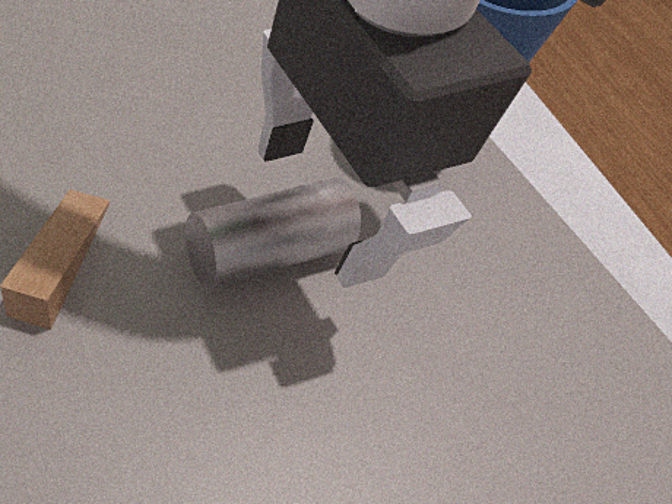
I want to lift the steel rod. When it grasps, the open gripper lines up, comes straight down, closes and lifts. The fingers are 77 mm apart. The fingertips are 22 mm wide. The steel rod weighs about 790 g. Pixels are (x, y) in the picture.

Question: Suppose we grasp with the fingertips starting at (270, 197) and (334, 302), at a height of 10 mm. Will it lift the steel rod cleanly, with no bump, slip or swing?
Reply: Yes
